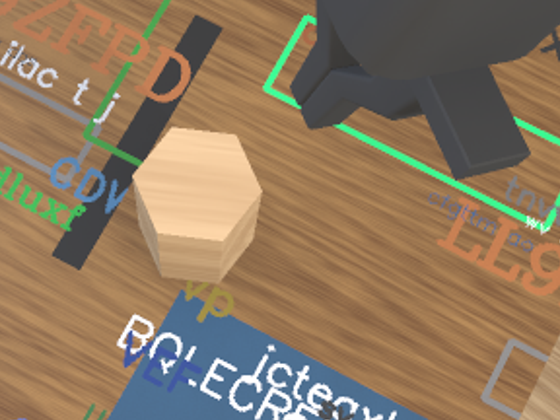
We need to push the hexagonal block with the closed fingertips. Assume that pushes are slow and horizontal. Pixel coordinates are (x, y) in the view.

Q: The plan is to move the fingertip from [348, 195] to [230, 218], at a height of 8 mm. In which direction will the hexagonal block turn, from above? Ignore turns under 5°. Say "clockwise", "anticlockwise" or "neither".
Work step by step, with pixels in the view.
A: In the view, it goes mostly left.
The center of mass is at [196, 209]. Projected to the push's height, it's at [196, 224].
The push's line passes through the center of mass.
Pushing left, through the center of mass, slides it with almost no turn.
Answer: neither
